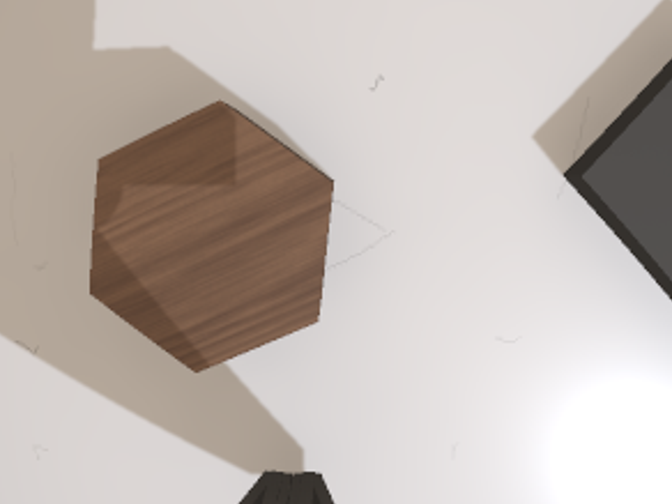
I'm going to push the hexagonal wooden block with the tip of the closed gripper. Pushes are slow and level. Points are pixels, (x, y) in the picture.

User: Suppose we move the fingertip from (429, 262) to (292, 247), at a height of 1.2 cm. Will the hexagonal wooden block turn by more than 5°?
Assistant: No.
